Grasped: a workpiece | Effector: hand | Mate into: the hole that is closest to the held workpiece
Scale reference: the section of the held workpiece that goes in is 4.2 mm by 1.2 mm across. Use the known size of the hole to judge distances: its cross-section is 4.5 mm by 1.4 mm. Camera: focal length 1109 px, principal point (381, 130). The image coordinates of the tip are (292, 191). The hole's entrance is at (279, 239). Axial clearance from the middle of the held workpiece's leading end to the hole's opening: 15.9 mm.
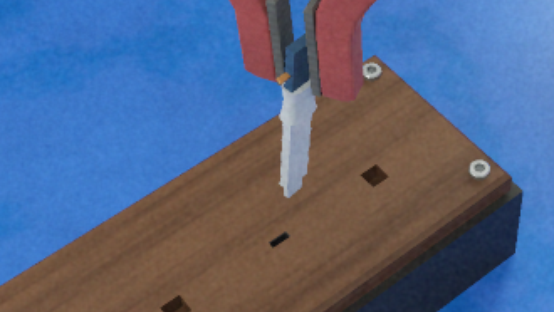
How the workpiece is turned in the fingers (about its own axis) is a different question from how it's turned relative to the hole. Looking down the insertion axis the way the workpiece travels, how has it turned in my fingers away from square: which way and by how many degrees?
Clockwise, 20 degrees
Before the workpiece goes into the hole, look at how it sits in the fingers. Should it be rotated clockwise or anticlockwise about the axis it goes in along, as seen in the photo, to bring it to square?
It should be rotated anticlockwise.
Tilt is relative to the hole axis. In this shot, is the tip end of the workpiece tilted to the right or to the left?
It's tilted to the left.
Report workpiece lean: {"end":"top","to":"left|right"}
{"end":"top","to":"right"}
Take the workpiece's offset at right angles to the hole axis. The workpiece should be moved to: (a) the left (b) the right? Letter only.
a
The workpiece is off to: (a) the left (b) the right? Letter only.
b
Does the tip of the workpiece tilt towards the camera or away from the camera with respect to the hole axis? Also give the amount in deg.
away, 3 degrees
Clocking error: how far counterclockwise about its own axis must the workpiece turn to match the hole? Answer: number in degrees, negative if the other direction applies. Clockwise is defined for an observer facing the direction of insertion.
-9
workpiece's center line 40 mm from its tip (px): (300, 72)
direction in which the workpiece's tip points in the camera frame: [-0.10, 0.60, 0.79]
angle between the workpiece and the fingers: 7 degrees
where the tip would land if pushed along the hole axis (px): (298, 231)
